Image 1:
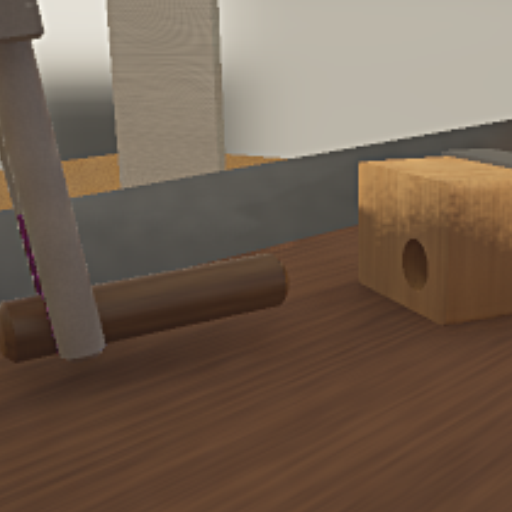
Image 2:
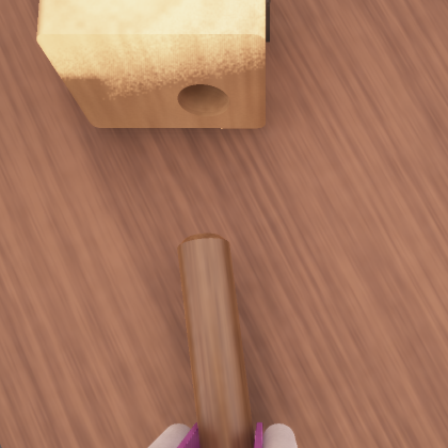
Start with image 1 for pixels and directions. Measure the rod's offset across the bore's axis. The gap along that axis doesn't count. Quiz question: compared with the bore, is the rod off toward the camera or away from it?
Toward it
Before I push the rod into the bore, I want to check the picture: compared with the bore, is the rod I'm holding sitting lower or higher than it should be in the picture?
higher
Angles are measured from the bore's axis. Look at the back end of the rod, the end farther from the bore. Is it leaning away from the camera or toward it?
Toward it
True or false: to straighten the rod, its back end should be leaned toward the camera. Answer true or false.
false
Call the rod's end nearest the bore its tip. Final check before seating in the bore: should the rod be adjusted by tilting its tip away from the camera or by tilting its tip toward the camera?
It should be adjusted by tilting its tip 7° toward the camera.
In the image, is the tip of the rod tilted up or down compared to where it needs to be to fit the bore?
up
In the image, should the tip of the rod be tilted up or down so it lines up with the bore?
down
